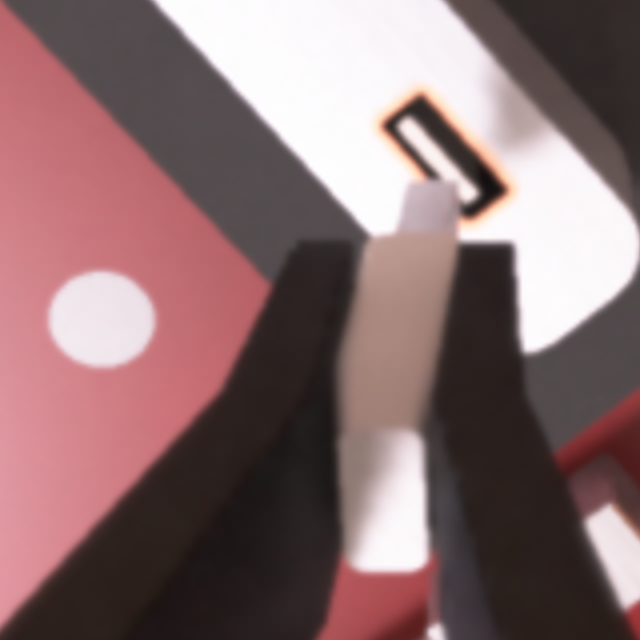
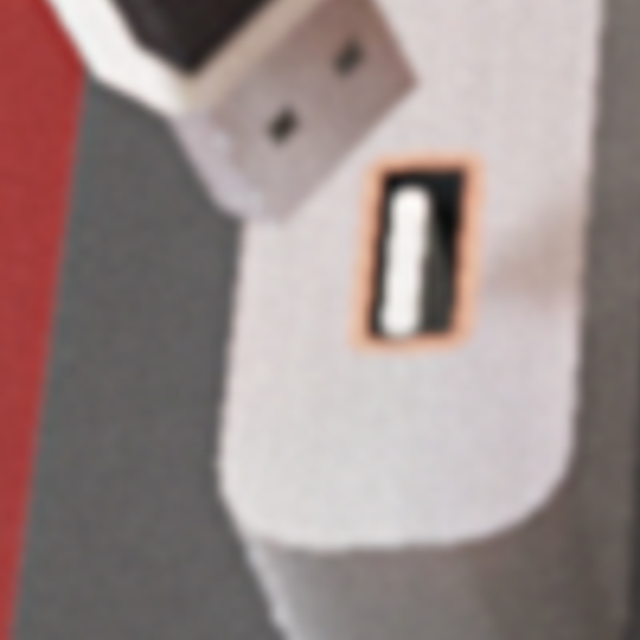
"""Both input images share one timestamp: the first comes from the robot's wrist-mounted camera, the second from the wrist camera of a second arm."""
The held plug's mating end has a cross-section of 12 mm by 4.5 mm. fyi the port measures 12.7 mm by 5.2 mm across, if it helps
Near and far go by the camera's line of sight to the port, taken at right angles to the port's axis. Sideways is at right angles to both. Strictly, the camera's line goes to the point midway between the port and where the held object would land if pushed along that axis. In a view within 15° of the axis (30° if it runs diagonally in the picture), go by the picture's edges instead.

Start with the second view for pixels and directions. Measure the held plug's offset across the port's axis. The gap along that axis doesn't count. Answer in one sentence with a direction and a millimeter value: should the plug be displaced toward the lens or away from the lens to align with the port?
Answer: It should be displaced 1 mm away from the lens.
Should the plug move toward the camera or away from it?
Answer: away
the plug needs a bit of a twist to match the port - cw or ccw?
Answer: ccw
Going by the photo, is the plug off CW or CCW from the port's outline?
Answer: It's off 38° CW.
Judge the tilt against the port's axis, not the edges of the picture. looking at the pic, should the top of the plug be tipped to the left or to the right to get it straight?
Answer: right
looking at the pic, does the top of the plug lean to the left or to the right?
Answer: left
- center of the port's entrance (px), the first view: (445, 157)
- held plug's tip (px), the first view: (434, 242)
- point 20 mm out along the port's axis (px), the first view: (441, 252)
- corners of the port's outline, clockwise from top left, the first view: (376, 124), (421, 88), (513, 190), (468, 225)
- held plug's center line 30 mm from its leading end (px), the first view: (394, 442)
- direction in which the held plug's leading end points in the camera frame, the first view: [0.00, -0.33, 0.94]
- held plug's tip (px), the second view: (322, 144)
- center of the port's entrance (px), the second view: (417, 251)
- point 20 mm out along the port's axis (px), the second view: (333, 12)
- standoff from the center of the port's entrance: 12 mm
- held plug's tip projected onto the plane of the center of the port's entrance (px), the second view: (371, 278)
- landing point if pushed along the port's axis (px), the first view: (437, 188)
